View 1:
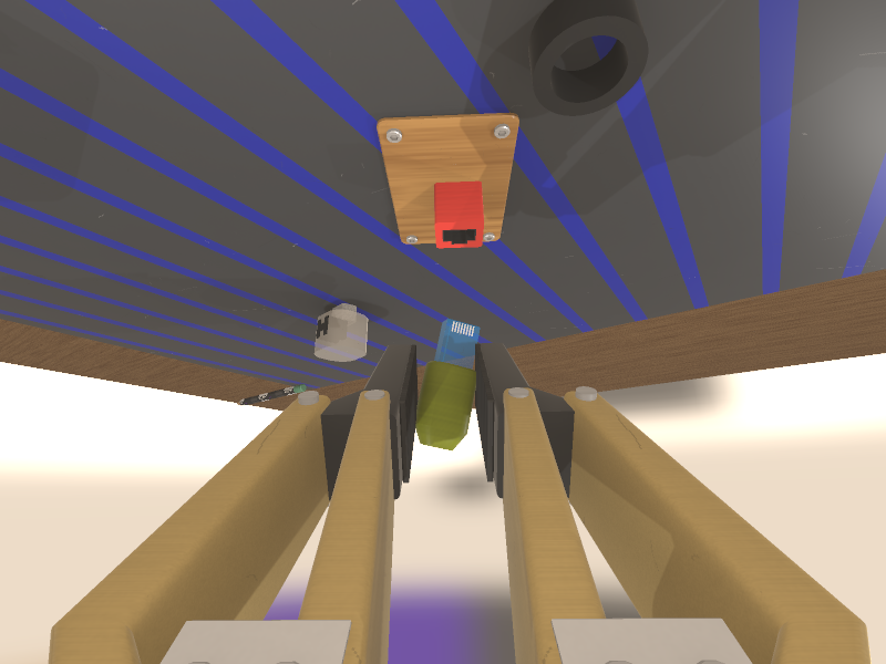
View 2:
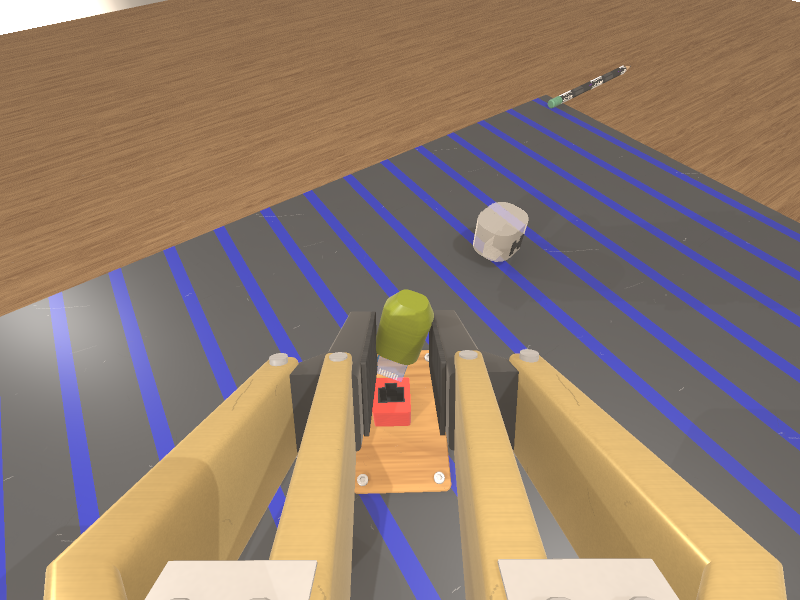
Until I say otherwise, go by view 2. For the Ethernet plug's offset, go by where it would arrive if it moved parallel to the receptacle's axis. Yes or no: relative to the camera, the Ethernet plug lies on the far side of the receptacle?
No
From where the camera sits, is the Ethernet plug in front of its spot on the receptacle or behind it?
in front
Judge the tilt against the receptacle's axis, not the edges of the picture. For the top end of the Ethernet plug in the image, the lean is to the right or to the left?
right
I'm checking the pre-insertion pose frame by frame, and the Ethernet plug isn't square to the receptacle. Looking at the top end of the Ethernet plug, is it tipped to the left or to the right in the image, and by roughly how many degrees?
To the right, about 13°
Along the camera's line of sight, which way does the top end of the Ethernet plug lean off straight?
Away from the camera
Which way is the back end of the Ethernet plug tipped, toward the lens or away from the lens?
Away from the lens
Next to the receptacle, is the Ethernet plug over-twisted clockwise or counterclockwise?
clockwise
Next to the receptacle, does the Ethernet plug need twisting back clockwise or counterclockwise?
counterclockwise
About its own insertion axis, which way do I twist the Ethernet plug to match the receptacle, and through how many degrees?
Counterclockwise, through 18 degrees.
